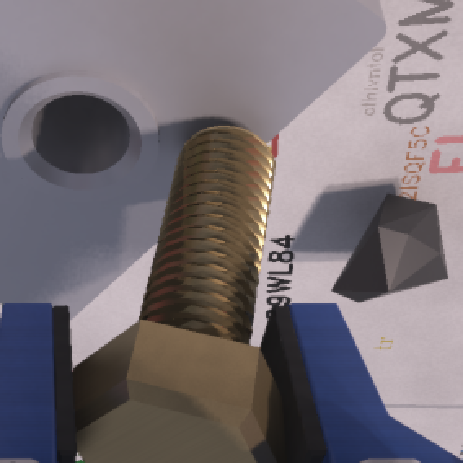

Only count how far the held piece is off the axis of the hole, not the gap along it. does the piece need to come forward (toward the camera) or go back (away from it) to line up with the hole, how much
forward, 2.2 mm
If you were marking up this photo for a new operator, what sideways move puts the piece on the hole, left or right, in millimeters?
Left, 24.4 mm
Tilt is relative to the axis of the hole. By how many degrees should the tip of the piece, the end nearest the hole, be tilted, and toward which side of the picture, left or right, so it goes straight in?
8° to the left
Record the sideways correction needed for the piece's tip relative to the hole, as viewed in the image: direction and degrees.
Left, 8°
